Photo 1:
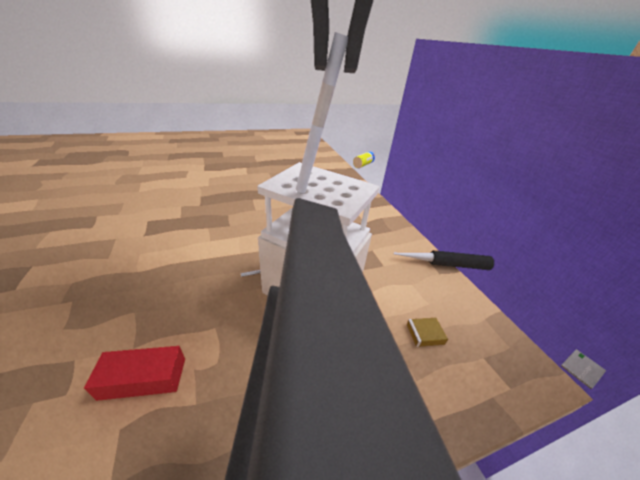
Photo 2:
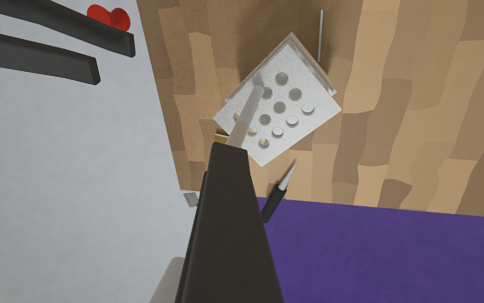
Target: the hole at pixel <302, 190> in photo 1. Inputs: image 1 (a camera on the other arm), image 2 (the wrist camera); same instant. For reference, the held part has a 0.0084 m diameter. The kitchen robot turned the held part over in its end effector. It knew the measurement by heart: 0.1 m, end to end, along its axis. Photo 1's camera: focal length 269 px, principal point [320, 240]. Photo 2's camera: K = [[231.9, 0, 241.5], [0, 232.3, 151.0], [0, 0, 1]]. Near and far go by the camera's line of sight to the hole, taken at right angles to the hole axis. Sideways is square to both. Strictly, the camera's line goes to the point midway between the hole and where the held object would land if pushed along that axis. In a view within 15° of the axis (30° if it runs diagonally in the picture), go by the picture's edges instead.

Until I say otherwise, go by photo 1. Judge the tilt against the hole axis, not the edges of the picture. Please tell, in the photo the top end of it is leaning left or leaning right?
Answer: right

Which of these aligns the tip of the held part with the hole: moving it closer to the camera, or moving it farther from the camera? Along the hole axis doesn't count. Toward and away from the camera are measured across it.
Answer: farther

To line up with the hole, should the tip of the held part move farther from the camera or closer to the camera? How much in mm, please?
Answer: farther, 6 mm
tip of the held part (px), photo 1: [300, 190]
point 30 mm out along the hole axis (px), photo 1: [303, 154]
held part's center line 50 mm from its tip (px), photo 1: [317, 125]
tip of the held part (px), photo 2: [258, 89]
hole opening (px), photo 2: [266, 92]
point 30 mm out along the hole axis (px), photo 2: [260, 104]
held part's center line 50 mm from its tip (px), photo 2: [241, 126]
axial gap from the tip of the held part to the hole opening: 4 mm
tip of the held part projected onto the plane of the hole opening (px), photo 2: [259, 88]
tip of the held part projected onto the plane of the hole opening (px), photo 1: [300, 194]
